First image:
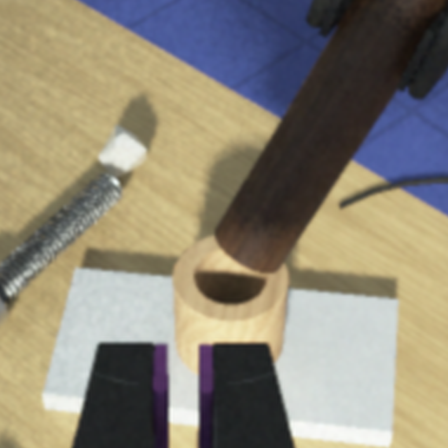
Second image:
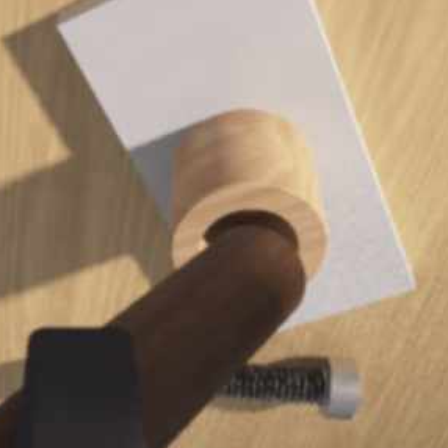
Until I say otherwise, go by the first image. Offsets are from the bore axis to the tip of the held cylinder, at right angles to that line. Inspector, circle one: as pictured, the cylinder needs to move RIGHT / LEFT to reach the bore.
Left
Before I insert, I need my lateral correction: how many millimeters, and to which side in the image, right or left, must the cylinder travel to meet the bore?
5 mm, left
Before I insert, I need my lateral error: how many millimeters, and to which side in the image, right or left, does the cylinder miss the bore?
5 mm, right
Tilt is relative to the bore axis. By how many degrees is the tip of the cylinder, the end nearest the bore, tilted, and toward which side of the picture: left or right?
26.5° to the left
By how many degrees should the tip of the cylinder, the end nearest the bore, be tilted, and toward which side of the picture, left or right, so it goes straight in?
26.5° to the right
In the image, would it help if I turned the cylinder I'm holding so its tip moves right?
Yes
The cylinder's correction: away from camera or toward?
Away from the camera.
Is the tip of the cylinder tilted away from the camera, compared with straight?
No
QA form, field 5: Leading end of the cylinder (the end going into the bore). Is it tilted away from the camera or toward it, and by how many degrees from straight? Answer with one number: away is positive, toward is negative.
-16.8°
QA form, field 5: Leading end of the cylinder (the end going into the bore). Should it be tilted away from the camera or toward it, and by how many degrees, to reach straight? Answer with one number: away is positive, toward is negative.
16.8°
